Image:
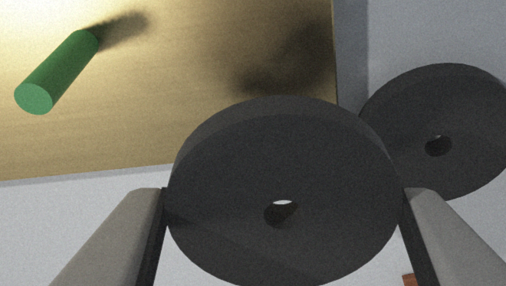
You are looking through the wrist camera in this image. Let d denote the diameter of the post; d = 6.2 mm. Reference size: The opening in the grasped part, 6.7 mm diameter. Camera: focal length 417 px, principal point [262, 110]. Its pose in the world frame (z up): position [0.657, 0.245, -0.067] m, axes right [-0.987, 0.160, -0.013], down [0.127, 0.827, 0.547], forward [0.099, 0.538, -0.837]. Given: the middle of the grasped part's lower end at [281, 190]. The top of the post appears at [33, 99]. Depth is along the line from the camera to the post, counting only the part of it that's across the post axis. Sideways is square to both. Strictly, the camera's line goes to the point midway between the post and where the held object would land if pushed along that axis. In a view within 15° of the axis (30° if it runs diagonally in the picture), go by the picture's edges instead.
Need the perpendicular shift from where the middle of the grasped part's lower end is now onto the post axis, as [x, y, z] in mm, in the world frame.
[38.1, -23.3, 0.0]
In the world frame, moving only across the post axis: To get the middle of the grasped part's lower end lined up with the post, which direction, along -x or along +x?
+x
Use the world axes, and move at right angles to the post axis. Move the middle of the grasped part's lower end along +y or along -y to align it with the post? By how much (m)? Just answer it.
-y, 0.0233 m
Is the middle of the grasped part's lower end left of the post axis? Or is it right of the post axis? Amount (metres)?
right, 0.0446 m
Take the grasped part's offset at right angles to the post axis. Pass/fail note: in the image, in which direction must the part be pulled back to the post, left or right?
Left
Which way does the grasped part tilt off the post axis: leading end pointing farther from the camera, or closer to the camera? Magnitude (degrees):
farther, 3°
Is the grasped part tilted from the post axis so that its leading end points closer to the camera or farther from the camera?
farther
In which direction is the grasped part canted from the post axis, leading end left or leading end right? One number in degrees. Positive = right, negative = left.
0
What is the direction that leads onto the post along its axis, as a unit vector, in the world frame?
[0.00, 0.00, -1.00]
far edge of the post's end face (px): [31, 113]
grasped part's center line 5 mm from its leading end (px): [283, 210]
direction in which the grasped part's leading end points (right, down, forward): [-0.01, -0.50, 0.86]
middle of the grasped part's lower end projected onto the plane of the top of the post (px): [281, 178]
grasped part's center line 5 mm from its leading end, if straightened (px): [282, 211]
